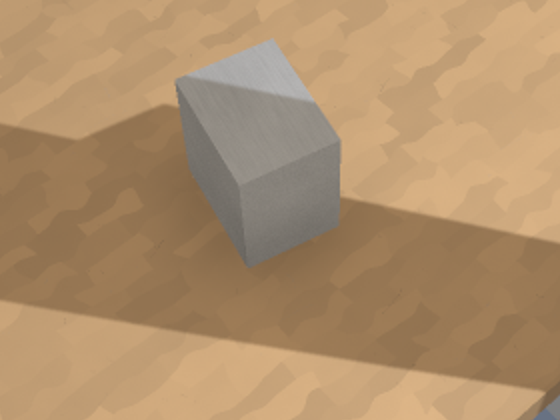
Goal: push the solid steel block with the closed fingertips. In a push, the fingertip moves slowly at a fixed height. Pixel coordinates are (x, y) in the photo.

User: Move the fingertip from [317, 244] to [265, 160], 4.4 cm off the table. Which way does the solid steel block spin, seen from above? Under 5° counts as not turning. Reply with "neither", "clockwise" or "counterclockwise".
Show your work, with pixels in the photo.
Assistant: In the photo, it goes mostly up.
The center of mass is at [260, 155]. Projected to the push's height, it's at [259, 147].
The push's line passes through the center of mass.
Pushing up, through the center of mass, slides it with almost no turn.
Answer: neither
